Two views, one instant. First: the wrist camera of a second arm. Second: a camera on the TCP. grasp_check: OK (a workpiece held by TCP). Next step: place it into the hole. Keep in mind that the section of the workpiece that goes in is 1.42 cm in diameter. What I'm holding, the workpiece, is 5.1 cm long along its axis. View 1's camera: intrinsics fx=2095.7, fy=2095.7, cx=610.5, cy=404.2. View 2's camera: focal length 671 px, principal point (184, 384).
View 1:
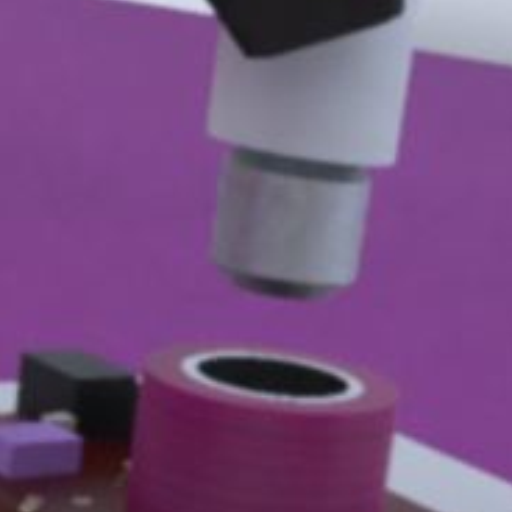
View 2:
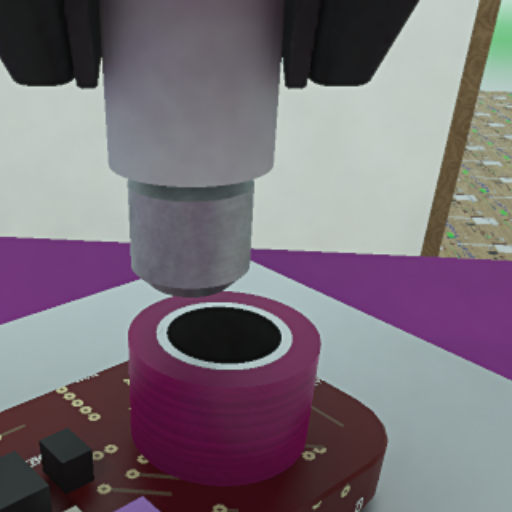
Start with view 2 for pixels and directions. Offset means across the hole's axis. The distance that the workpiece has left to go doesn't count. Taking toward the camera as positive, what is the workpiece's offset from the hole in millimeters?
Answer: 1 mm

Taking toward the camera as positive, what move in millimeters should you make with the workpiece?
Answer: -1 mm

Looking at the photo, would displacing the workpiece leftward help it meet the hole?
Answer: No

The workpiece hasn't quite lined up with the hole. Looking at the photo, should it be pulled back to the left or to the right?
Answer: It should be pulled back to the right.
